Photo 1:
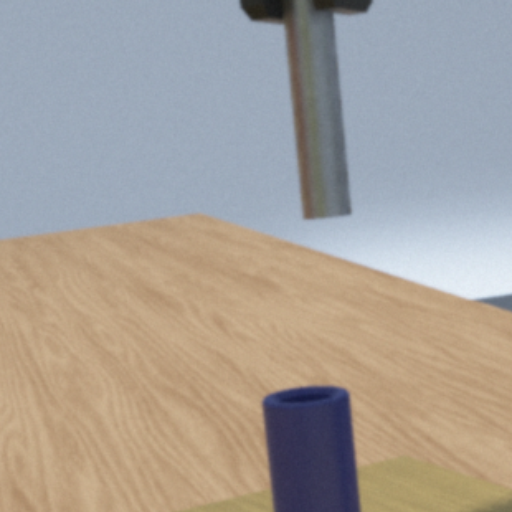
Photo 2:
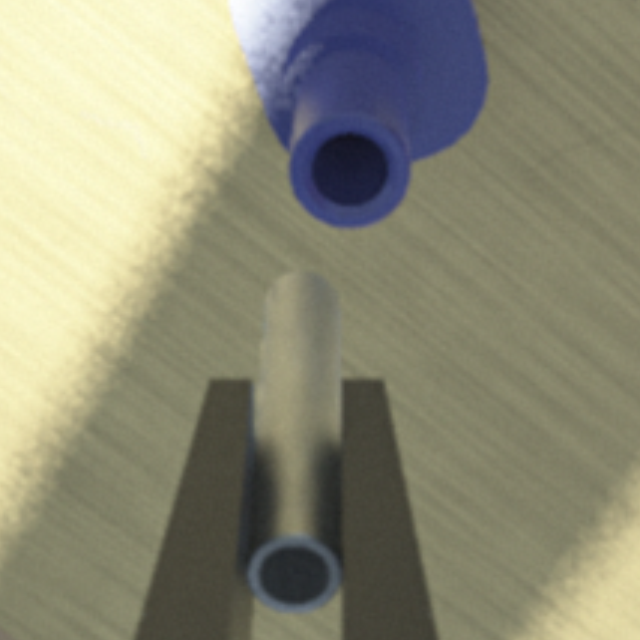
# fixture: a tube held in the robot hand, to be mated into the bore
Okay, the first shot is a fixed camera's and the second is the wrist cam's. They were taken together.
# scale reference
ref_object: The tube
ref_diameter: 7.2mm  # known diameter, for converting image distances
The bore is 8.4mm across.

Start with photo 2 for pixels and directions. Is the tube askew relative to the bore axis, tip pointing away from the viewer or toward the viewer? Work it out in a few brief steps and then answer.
If it were straight, the tube would be seen about 23° from end-on
It's seen about 25° from end-on
Its tail end leans 25 - 23 = 2° away from the viewer, so its tip points toward the viewer
Final answer: Toward
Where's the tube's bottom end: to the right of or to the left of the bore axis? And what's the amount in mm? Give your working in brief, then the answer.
Tip at [302, 305], bore at [349, 172]
Gap along the axis ≈ 25.6 mm
Pushed straight in, it lands at [309, 214]
Its miss has a component of 37.8 px to the left
Scale that way ≈ 9.28 px/mm
Offset = 37.8 / 9.28 = 4.1 mm
Final answer: Left, 4.1 mm
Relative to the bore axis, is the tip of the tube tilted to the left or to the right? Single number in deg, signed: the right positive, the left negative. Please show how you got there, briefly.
Tip at [302, 305]
30 mm back along its center line: [297, 462]
If it were straight, that would be at [291, 446]
The difference has a component of 6.8 px to the right
At about 12.22 px/mm, that's 6.8 / 12.22 = 0.6 mm
Its tail end leans asin(0.6 / 30) = 1° that way, so its tip points to the left
Final answer: -1
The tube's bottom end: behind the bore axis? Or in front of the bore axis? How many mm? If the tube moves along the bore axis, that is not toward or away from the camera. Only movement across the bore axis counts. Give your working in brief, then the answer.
Photo 2: tip at [302, 305], bore at [349, 172]
Photo 1: tip at [327, 217], bore at [305, 395]
Let g be the gap along the axis, d the offset away from photo 2's camera, and s the offset to the right in photo 2
s ≈ -4.1 mm
In photo 2 it looks 12.8 mm out along the axis: 0.32 g + 0.95 d + 0.03 s = 12.8
In photo 1 it looks 25.6 mm out along the axis: 0.98 g + 0.2 d + 0.09 s = 25.6
Solving: g = 25.5 mm, d = 5.0 mm
Final answer: Behind, 5.0 mm
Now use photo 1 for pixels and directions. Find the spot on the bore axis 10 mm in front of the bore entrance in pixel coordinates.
[298, 328]
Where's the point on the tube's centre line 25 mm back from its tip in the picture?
[310, 42]
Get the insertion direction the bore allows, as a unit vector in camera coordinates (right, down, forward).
[0.12, 0.97, 0.21]
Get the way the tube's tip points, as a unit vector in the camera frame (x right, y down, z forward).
[0.11, 0.98, 0.15]
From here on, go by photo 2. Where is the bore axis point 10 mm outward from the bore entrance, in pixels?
[349, 203]
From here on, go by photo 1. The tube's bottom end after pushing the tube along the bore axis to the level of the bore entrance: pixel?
[343, 387]
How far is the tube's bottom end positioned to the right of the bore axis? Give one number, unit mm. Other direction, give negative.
5.7
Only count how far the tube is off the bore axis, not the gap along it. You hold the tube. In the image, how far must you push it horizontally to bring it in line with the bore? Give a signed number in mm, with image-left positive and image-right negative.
+5.7 mm
